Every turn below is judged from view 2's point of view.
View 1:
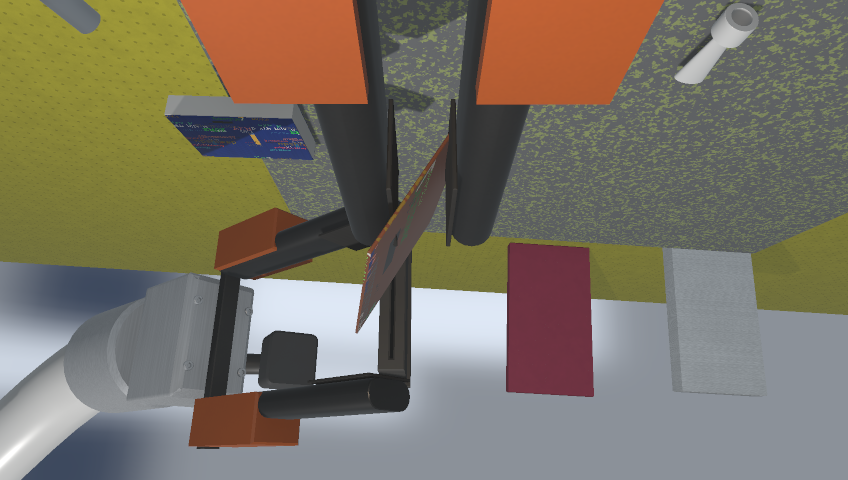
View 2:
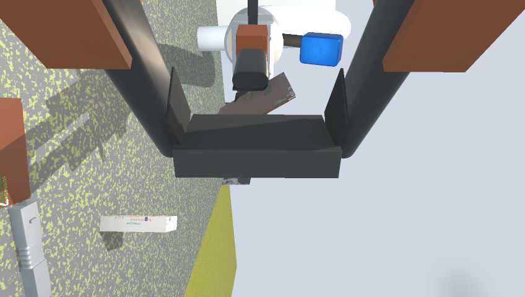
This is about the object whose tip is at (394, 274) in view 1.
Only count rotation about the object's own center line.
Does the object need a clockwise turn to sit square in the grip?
Yes
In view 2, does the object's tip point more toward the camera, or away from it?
Toward
